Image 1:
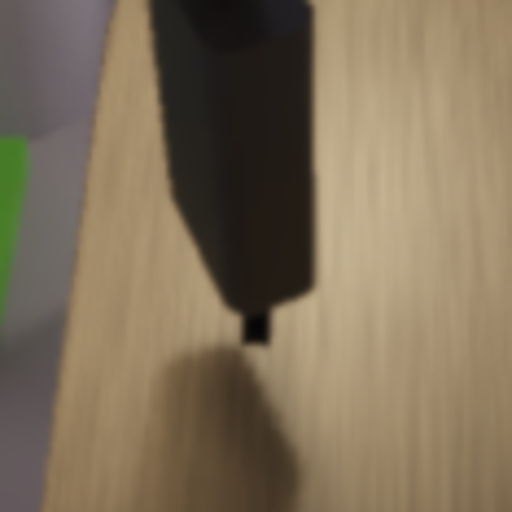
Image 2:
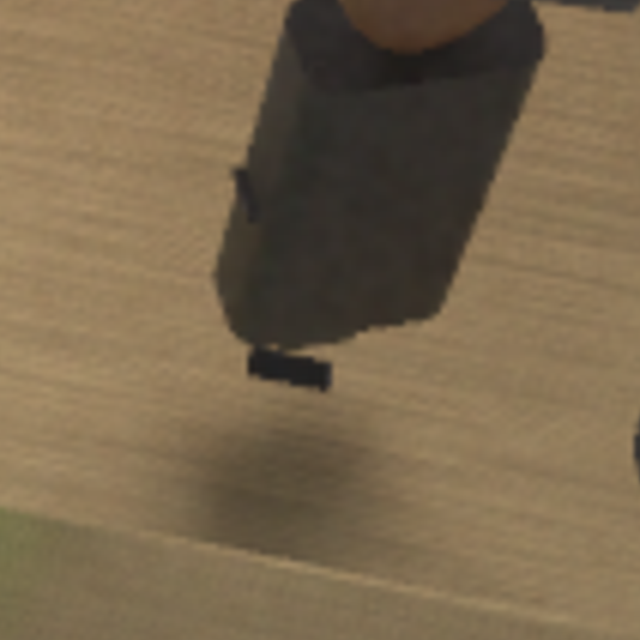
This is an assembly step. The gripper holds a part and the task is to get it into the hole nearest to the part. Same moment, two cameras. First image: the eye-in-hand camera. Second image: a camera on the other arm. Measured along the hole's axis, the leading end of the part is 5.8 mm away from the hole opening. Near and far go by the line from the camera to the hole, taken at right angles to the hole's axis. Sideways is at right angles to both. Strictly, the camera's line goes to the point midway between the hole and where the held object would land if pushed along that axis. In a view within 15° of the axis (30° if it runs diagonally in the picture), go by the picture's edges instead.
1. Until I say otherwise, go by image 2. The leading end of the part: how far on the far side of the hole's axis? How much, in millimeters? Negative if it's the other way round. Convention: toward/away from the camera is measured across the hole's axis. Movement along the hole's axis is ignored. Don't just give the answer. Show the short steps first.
Image 2: tip at (312, 334), hole at (289, 368)
Image 1: tip at (245, 280), hole at (257, 316)
Let g be the gap along the axis, d the offset away from image 2's camera, and s the offset to the right in image 2
s ≈ 0.8 mm
In image 2 it looks 2.6 mm out along the axis: 0.56 g + 0.83 d = 2.6
In image 1 it looks -0.9 mm across the axis (right is positive): 0.99 d - 0.14 s = -0.9
Solving: g = 5.8 mm, d = -0.8 mm
So: -0.8
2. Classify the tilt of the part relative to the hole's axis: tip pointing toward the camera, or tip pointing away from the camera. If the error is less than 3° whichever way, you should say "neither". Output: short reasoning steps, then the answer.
Tip at (312, 334)
30 mm back along its center line: (402, 68)
If it were straight, that would be at (397, 53)
The difference has a component of 13.5 px toward the camera
At about 13.25 px/mm, that's 13.5 / 13.25 = 1.0 mm
Its tail end leans asin(1.0 / 30) = 2° that way, so its tip points away from the camera
So: neither
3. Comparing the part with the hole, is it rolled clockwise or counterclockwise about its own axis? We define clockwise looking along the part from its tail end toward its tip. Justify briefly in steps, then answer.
Across its tip, its midline runs from (273, 340) to (350, 328)
Matched to the hole, that would run from (272, 326) to (351, 342)
So it's rolled about 25° counterclockwise
So: counterclockwise
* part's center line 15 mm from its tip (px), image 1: (236, 156)
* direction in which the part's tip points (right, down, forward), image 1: [0.06, 0.73, 0.68]
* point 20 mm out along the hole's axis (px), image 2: (340, 196)
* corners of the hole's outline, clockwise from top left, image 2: (251, 346), (332, 362), (328, 391), (246, 375)
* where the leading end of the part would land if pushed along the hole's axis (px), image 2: (297, 381)
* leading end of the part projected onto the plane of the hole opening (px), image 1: (245, 323)
